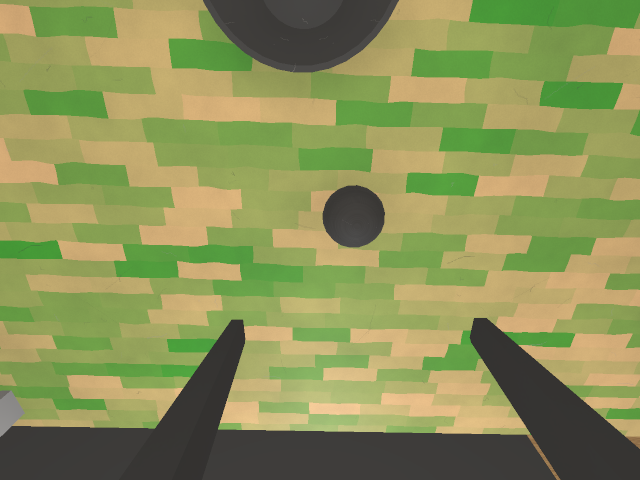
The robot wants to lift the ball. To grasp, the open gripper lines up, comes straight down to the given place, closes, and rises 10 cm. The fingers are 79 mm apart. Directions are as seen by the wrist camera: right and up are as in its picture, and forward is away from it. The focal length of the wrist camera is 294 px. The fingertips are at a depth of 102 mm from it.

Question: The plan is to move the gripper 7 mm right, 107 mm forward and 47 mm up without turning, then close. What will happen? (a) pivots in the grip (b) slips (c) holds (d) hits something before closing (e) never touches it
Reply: c
